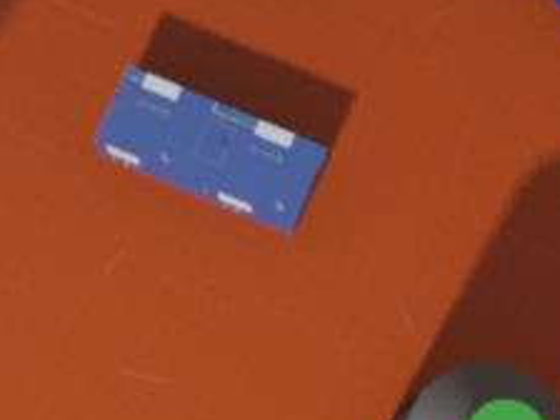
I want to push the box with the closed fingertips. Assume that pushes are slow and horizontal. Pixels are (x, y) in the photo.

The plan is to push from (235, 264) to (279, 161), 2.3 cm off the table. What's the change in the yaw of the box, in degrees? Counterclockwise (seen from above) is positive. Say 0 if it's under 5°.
34
